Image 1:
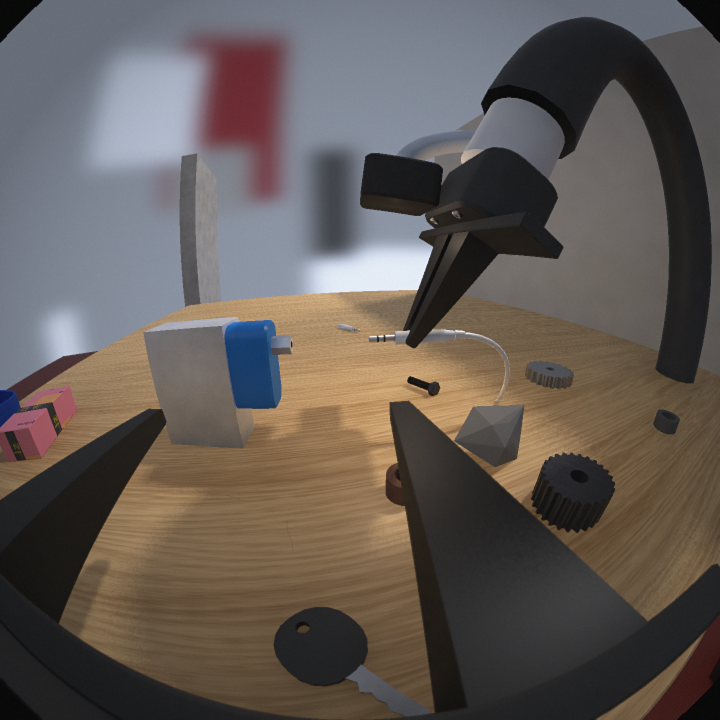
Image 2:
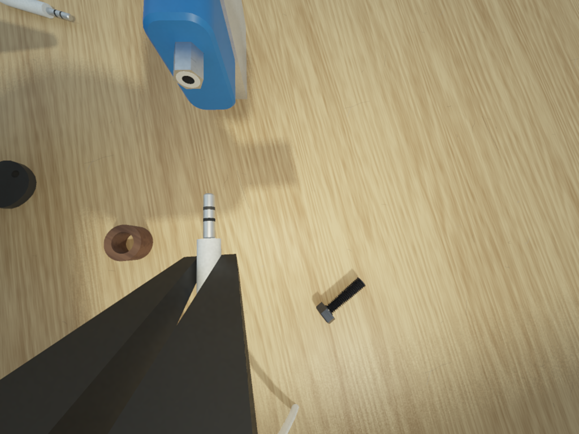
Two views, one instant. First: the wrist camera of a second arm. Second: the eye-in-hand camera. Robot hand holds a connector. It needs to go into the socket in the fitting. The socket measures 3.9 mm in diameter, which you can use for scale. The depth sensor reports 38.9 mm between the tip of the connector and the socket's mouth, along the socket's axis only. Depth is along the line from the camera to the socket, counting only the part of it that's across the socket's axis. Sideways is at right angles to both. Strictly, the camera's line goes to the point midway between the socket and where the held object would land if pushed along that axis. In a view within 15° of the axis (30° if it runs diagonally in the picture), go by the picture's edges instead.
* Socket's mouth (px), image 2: (188, 79)
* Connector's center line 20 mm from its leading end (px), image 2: (209, 259)
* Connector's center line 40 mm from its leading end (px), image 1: (442, 335)
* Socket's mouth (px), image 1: (291, 344)
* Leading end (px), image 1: (368, 339)
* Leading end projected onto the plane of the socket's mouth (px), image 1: (293, 341)
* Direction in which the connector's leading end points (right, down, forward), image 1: [-1.00, 0.06, -0.04]
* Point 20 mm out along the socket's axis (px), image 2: (187, 136)
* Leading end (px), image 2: (209, 194)
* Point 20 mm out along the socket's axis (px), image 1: (331, 343)

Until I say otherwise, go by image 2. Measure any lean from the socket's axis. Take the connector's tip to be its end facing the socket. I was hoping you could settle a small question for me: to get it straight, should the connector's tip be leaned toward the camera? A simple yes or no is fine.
Yes

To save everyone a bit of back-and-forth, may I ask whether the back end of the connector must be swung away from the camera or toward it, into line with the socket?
Away
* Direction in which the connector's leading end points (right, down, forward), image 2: [-0.06, -0.99, 0.16]
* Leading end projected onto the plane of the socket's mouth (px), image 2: (209, 80)
